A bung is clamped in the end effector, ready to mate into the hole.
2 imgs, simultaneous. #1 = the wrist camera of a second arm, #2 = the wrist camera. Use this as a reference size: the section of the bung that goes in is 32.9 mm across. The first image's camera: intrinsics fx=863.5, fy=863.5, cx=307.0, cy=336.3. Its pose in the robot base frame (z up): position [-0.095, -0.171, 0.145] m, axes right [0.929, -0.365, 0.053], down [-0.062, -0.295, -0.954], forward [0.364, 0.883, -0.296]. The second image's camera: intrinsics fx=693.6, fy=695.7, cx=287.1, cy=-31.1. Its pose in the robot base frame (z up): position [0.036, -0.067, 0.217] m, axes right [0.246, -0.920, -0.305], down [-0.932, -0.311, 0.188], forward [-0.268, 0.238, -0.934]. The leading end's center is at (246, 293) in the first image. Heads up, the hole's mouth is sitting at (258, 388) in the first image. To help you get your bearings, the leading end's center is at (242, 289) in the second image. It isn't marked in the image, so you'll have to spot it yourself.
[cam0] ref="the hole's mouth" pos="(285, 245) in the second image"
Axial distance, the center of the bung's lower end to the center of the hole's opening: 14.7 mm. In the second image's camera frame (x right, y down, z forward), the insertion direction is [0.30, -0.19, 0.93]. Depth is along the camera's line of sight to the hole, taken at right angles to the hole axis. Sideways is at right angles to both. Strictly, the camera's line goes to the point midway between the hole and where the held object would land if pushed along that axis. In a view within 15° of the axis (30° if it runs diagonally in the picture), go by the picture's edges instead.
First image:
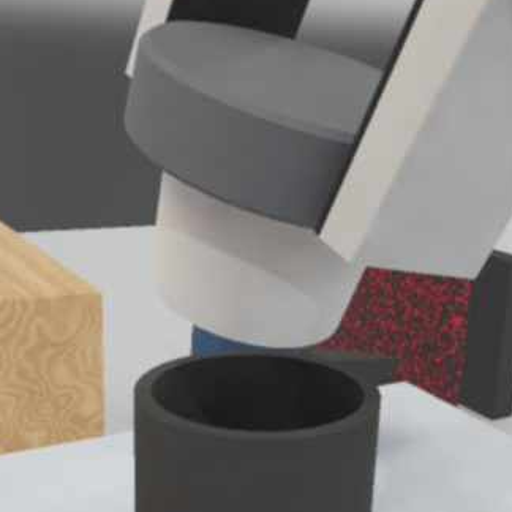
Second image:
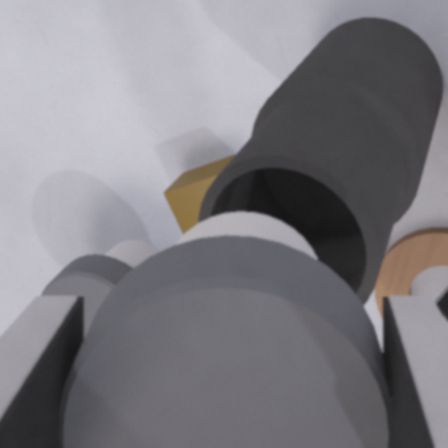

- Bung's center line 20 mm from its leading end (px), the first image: (280, 174)
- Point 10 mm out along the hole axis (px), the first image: (261, 328)
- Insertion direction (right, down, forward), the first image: [-0.05, 0.95, 0.30]
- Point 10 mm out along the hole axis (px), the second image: (268, 274)
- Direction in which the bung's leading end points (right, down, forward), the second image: [0.00, -0.13, 0.99]
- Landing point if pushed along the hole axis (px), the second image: (268, 244)
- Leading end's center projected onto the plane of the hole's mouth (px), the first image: (243, 382)
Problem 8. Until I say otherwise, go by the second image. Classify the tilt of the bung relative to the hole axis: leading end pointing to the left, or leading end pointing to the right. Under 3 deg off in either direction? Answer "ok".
Left
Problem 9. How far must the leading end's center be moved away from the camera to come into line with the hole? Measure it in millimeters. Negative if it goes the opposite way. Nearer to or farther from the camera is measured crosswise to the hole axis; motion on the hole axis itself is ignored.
-2.1
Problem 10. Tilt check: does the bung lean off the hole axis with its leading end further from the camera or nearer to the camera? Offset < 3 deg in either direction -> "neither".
Further
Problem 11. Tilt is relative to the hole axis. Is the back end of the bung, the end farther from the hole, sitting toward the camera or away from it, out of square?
Toward the camera
